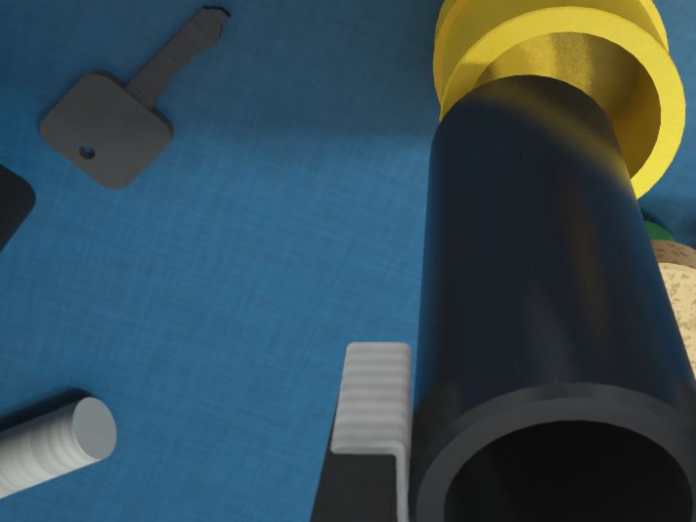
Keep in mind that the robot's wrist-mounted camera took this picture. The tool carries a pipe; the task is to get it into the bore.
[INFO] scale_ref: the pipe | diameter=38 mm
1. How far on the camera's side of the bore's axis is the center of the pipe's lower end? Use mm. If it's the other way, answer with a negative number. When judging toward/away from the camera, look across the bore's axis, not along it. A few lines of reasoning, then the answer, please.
Leading end at (524, 162), bore at (562, 123)
Gap along the axis ≈ 5.3 mm
Pushed straight in, it lands at (522, 149)
Its miss has a component of 18.9 px away from the camera
Scale that way ≈ 4.3 px/mm
Offset = 18.9 / 4.3 = 4.4 mm
=> -4.4
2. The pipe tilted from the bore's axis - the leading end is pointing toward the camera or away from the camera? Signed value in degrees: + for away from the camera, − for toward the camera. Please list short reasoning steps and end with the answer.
If it were straight, the pipe would be seen about 30° from end-on
It's seen about 28° from end-on
Its rear end leans 30 - 28 = 2° toward the camera, so its leading end points away from the camera
=> 2
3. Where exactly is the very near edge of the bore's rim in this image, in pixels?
(548, 33)
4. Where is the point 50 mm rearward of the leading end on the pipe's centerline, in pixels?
(543, 316)
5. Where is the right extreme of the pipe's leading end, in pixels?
(618, 146)
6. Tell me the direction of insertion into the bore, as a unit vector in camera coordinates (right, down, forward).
[0.00, -0.48, 0.88]
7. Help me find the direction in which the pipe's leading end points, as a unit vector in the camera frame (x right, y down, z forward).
[0.00, -0.46, 0.89]
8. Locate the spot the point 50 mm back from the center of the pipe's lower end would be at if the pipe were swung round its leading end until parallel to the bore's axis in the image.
(544, 322)
